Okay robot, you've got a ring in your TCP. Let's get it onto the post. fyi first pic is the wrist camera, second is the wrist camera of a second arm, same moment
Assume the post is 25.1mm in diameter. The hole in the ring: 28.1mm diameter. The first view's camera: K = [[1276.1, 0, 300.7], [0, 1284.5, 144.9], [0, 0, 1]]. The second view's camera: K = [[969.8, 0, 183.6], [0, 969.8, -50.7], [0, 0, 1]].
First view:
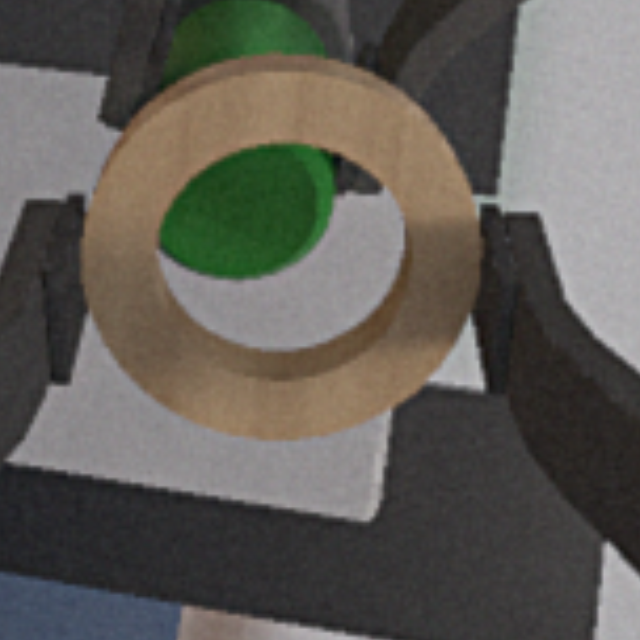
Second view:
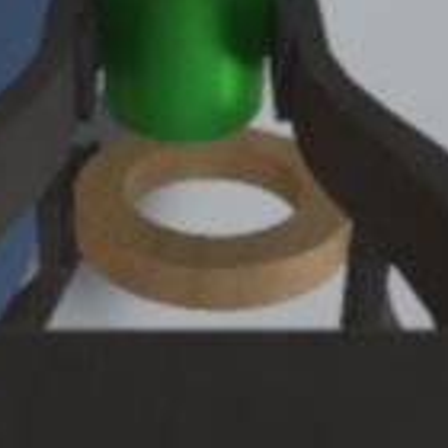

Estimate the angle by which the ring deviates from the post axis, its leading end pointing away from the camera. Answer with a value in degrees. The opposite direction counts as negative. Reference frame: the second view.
9.8
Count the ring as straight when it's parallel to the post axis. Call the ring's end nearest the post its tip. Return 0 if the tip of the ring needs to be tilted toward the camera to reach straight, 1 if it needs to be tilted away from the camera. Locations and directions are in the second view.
0
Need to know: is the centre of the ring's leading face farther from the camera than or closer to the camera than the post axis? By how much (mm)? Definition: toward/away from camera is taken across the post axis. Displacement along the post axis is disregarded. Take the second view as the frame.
4.5 mm closer
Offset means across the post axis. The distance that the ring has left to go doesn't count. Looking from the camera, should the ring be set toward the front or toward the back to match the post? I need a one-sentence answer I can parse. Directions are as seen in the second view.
It should be set toward the back.
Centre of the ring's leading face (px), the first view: (281,238)
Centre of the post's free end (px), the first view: (233,205)
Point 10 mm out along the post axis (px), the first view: (229,250)
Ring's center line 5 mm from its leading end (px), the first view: (282,257)
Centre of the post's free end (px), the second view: (183,103)
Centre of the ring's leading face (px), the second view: (213,184)
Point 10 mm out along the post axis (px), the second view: (182,155)
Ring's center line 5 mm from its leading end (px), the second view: (213,212)
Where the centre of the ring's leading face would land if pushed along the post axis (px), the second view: (215,121)
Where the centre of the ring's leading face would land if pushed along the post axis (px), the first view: (282,185)
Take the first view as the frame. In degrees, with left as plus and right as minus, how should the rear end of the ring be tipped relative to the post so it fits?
+2.1°
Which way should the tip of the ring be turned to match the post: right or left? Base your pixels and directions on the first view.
Right
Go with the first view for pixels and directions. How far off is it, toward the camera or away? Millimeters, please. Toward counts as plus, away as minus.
+3.3 mm
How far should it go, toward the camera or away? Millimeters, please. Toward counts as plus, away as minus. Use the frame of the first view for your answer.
-3.3 mm
